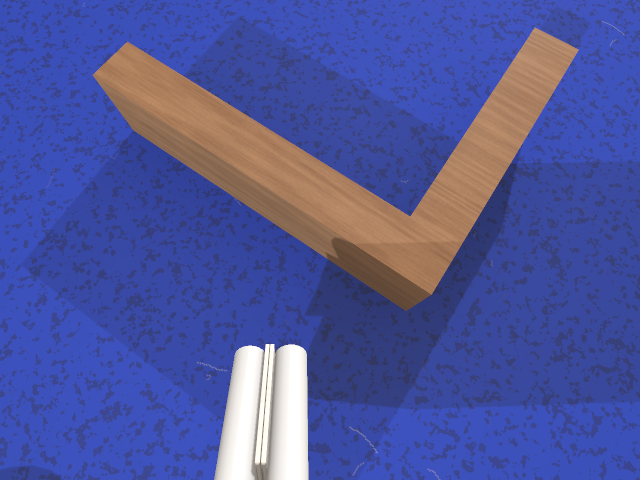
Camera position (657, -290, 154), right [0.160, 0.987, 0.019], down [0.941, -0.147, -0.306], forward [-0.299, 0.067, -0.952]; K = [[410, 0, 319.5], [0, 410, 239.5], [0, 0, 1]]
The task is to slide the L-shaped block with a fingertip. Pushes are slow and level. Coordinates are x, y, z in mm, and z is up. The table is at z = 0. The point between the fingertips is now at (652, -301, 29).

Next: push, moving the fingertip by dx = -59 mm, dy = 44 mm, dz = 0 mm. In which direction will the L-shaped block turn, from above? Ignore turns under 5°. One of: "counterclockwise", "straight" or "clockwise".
counterclockwise

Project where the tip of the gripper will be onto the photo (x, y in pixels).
(377, 159)

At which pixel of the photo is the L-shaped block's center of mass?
(356, 168)
